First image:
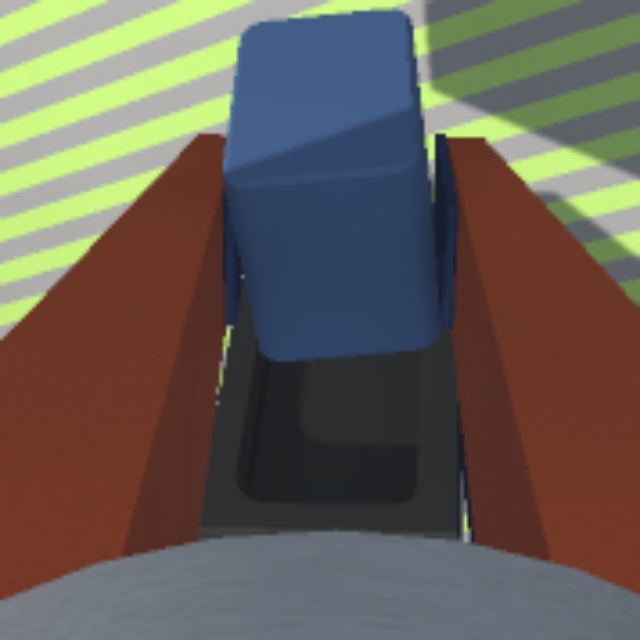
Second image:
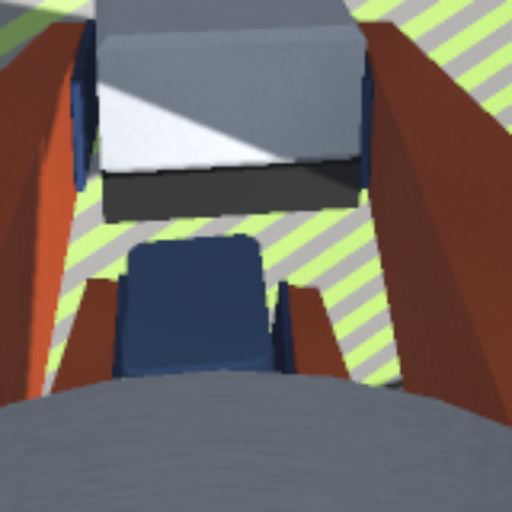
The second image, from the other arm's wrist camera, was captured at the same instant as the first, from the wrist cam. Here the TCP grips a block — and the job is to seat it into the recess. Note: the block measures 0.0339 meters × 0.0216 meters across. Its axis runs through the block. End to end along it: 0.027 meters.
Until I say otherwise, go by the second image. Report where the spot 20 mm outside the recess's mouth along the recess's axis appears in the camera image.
(216,260)

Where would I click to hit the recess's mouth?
(215,140)

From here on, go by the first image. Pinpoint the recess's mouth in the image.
(338,392)

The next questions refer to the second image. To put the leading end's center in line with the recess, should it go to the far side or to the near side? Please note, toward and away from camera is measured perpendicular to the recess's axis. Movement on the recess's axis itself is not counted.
far side

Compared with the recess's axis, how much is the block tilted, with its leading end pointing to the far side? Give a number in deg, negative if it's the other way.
-2

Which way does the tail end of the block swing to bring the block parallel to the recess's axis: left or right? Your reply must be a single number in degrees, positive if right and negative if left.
-3

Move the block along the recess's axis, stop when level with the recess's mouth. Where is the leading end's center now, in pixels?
(192,146)

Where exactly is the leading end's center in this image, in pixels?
(194,296)

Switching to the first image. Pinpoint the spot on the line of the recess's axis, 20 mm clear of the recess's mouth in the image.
(327,285)

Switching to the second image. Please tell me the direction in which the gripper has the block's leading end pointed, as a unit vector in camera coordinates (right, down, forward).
[-0.05, -0.93, -0.36]

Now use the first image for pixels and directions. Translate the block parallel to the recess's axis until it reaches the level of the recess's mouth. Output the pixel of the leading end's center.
(362,400)

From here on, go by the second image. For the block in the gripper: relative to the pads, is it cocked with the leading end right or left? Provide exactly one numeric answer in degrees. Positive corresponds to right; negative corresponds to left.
-8

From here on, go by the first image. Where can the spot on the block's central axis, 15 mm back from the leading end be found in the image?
(335,168)

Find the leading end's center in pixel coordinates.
(350,263)

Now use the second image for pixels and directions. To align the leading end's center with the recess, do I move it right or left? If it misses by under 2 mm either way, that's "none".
right

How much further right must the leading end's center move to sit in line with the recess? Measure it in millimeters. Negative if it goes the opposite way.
3

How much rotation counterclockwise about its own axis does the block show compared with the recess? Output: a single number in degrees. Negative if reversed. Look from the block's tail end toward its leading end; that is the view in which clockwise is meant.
4

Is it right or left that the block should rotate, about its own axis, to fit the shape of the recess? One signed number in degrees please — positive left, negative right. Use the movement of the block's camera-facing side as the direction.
-4

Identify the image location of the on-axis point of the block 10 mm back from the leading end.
(199,350)

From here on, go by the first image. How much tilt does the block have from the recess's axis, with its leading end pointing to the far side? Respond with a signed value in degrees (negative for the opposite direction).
-2

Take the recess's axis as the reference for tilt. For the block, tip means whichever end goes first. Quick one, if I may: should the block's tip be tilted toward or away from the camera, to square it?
Away

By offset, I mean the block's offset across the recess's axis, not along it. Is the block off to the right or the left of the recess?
It's off to the right.
